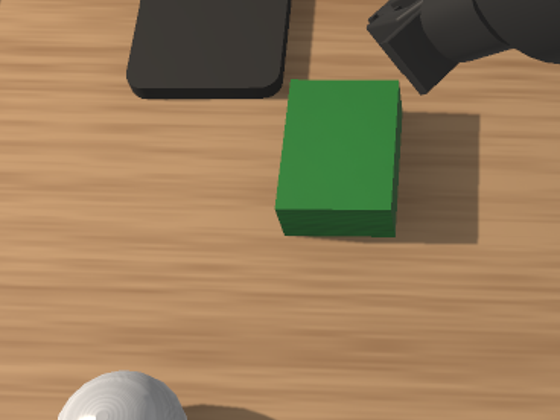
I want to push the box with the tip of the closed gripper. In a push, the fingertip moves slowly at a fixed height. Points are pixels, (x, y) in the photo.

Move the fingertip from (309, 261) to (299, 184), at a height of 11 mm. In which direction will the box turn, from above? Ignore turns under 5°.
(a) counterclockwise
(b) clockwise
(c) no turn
b
